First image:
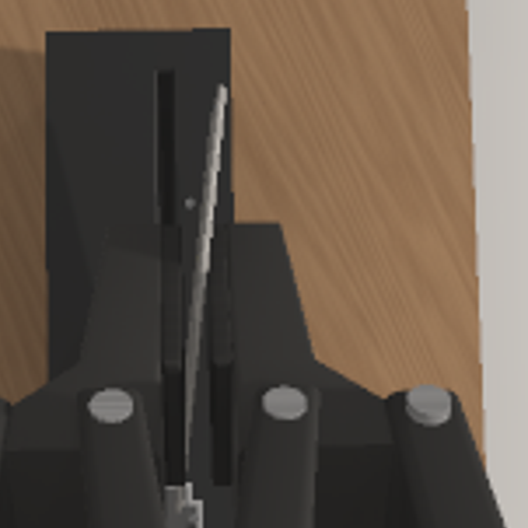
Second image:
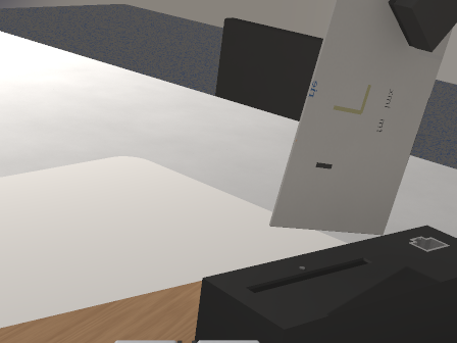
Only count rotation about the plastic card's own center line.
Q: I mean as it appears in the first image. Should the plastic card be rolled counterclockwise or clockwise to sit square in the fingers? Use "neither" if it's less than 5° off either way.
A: counterclockwise

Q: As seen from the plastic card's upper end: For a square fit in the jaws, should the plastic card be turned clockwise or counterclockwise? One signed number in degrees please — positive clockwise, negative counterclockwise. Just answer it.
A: -7

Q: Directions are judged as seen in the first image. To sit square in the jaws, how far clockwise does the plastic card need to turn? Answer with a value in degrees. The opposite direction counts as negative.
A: -7

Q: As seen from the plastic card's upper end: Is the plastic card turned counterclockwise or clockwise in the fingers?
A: clockwise
